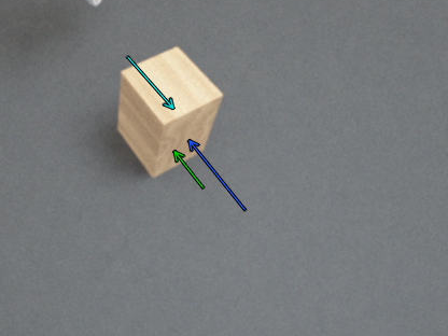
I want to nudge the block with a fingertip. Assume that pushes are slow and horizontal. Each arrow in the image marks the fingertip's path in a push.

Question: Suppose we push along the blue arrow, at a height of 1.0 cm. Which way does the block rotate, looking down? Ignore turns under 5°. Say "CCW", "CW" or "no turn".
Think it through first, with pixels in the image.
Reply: The push goes from [244, 209] to [189, 141].
In the image, it goes mostly up.
The center of mass is at [164, 113]. Projected to the push's height, it's at [161, 131].
The push's line passes right of the center of mass.
Pushing up, right of the center of mass, turns it counterclockwise.
Answer: CCW
